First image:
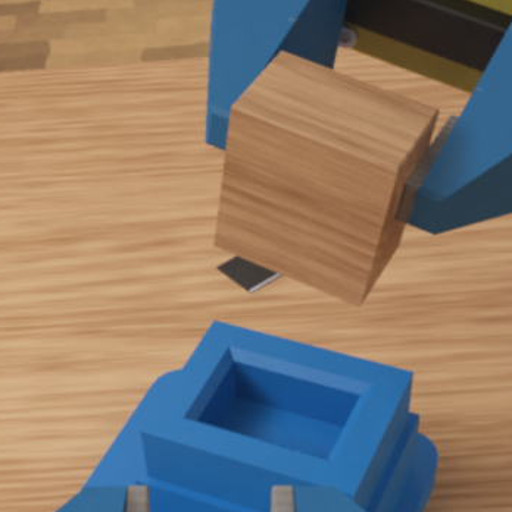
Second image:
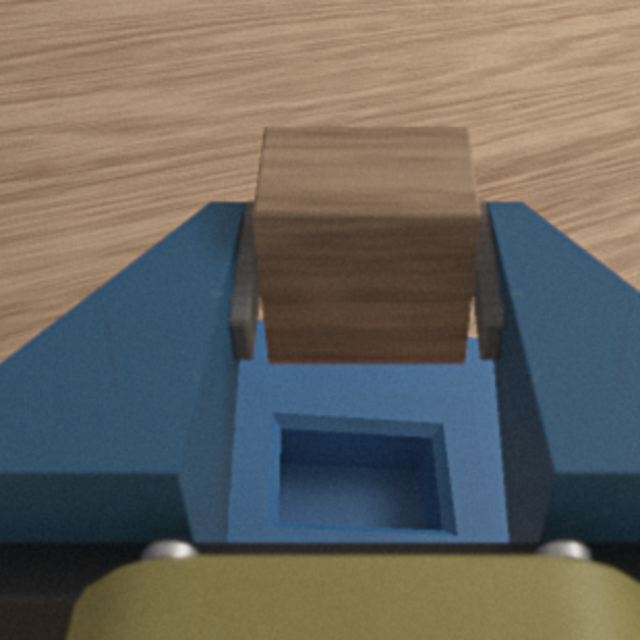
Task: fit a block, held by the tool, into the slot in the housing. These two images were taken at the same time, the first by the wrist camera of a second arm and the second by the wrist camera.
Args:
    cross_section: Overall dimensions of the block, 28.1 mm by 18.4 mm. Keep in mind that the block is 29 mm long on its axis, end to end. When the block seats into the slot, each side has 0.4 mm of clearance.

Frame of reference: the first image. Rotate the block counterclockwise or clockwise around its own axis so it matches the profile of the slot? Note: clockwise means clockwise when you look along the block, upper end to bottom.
Counterclockwise
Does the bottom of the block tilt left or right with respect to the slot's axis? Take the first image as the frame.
Left
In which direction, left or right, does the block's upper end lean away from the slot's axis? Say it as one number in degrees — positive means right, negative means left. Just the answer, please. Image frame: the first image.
9
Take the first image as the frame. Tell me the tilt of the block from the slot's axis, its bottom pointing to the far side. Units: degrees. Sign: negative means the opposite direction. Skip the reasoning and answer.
4
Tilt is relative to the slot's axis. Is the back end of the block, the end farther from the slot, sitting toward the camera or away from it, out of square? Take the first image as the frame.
Toward the camera
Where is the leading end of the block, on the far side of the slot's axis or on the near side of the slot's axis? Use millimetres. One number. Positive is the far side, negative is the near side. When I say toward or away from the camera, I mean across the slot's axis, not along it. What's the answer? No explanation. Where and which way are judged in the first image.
-2.0
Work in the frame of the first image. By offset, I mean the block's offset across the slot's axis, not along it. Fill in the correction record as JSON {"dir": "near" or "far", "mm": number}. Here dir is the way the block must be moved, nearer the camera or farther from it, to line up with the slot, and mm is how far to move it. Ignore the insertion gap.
{"dir": "far", "mm": 2.0}
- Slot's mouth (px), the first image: (278, 401)
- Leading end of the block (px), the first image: (307, 247)
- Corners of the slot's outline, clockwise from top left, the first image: (233, 354), (360, 388), (328, 452), (196, 414)
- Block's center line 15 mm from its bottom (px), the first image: (321, 179)
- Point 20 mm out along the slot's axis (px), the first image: (277, 328)
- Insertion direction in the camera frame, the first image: [0.06, 0.64, 0.76]
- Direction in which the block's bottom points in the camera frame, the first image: [-0.09, 0.59, 0.80]
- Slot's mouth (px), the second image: (361, 471)
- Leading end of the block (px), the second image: (366, 317)
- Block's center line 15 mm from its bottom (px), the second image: (366, 245)
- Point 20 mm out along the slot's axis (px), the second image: (380, 403)
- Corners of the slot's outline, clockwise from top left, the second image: (281, 421), (434, 431), (445, 524), (279, 516)
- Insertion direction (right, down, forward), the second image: [-0.17, 0.75, 0.64]
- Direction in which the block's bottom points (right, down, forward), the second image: [0.00, 0.75, 0.66]
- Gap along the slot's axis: 41.0 mm
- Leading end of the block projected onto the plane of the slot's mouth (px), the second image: (328, 471)
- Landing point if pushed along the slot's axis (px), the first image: (306, 407)
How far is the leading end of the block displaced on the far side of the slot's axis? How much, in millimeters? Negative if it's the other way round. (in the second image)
-1.7
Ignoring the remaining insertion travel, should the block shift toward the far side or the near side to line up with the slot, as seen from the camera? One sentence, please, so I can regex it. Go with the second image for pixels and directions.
It should shift toward the far side.
